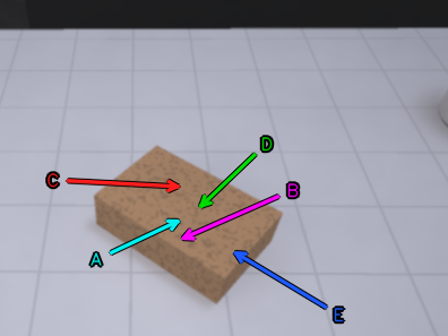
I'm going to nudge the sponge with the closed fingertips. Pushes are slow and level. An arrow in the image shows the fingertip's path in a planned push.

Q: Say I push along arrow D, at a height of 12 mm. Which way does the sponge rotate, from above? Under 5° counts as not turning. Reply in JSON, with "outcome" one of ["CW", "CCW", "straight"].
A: {"outcome": "straight"}
